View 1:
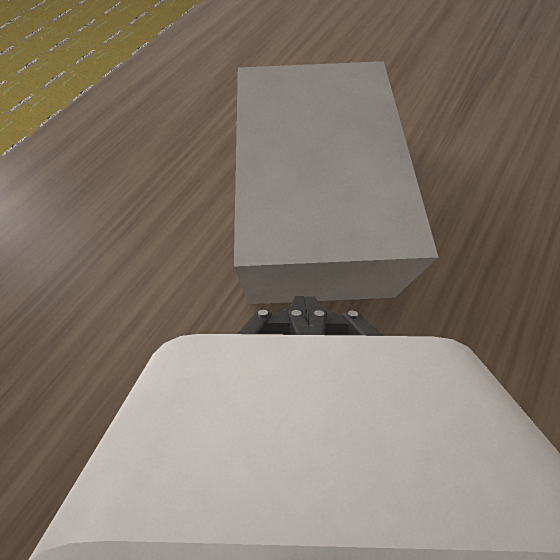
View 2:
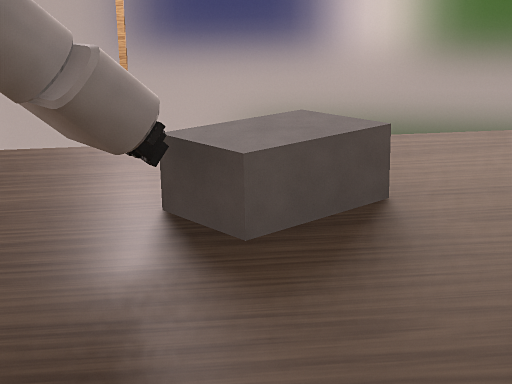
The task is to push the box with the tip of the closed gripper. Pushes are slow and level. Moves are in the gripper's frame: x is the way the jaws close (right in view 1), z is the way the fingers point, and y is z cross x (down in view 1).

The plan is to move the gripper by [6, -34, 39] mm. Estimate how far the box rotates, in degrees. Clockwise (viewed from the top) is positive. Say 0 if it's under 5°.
0

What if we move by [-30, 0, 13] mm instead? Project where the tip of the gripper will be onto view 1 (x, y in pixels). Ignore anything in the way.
[250, 298]

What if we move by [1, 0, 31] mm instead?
[302, 284]
